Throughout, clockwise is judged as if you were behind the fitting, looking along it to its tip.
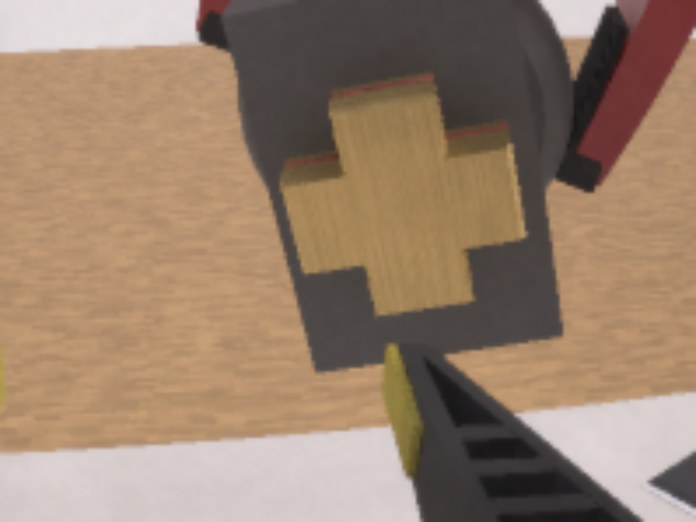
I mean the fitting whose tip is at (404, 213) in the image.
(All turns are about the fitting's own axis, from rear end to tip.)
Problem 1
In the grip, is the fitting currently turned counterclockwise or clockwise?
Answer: clockwise
